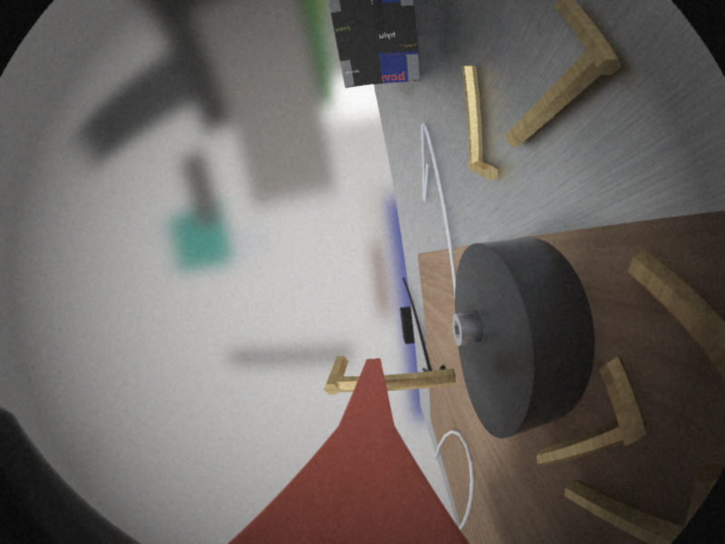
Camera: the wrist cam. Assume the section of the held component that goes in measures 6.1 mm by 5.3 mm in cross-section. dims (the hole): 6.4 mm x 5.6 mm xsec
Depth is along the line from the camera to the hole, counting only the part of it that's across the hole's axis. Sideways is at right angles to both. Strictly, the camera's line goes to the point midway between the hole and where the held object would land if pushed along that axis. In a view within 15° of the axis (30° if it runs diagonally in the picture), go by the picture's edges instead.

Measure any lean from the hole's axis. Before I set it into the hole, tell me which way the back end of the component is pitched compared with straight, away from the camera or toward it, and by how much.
Away from the camera by 4°
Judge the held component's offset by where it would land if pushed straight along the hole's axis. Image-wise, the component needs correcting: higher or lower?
Higher
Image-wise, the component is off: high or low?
Low
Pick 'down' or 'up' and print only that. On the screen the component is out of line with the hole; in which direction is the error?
down
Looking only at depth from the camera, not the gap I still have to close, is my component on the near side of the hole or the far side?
It's on the far side.
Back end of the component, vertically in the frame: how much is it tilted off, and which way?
3°, up
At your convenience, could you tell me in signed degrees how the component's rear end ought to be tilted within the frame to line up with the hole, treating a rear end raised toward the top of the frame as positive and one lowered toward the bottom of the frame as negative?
-3°
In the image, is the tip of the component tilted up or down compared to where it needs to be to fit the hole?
down
